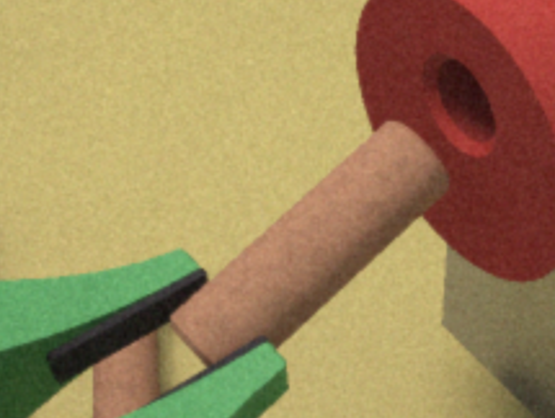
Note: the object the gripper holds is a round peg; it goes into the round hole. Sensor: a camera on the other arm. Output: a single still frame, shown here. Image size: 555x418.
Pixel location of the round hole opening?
(458, 105)
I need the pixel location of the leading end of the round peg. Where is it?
(422, 151)
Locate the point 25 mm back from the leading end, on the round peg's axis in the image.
(315, 249)
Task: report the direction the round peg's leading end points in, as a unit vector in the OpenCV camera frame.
[0.71, -0.67, 0.21]
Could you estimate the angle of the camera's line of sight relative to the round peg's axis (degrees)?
78
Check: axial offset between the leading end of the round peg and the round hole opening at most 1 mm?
no
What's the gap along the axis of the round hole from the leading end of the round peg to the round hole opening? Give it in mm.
9.7 mm
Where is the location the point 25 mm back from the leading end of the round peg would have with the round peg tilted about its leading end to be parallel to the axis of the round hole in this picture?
(303, 217)
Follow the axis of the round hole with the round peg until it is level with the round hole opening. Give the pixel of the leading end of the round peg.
(464, 128)
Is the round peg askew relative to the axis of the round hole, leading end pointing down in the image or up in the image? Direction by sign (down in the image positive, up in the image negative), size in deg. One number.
-13
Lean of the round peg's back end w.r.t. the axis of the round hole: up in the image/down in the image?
down
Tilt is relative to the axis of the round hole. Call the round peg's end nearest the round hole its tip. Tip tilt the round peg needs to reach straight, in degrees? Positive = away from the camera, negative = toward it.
+15°
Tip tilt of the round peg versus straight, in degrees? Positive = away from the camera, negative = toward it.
-15°
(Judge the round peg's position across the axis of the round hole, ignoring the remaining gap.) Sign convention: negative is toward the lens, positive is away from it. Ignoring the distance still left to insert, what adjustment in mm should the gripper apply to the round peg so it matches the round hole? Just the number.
-2.1
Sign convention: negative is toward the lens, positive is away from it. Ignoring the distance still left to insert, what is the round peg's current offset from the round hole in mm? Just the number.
2.1
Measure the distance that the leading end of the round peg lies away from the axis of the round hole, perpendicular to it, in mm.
4.5
